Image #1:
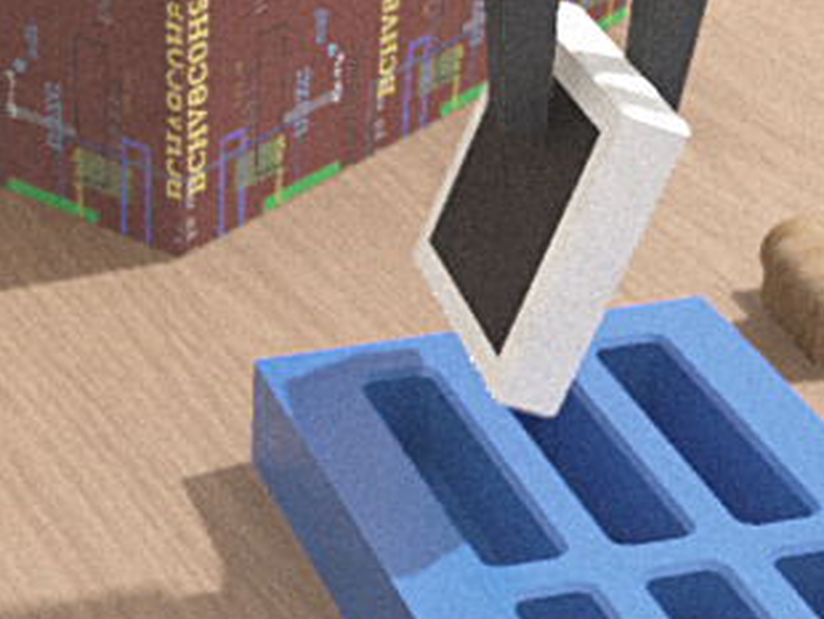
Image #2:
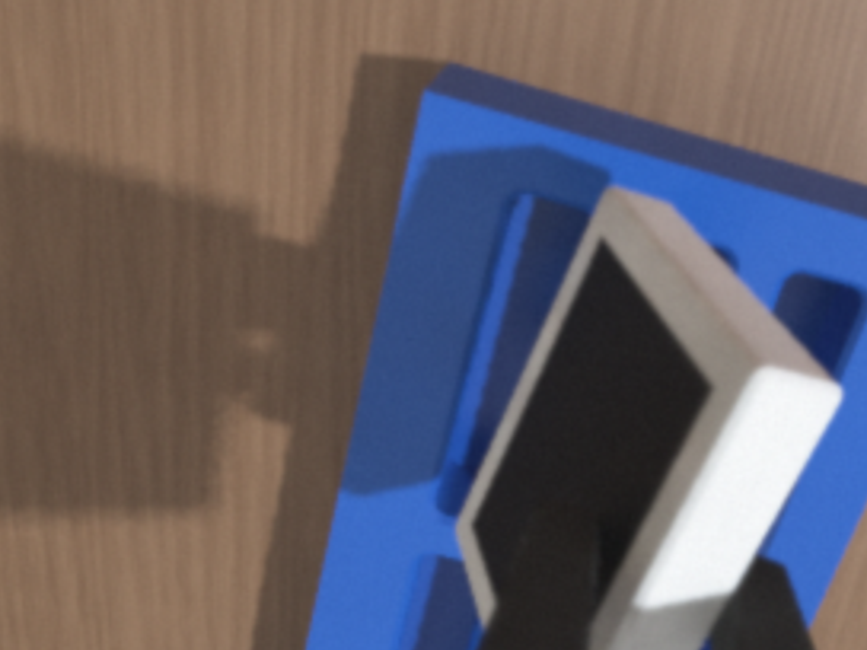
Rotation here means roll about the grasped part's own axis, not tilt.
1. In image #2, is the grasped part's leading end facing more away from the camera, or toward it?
away
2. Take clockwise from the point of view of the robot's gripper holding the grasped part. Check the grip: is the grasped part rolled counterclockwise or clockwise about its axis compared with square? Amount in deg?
clockwise, 7 deg
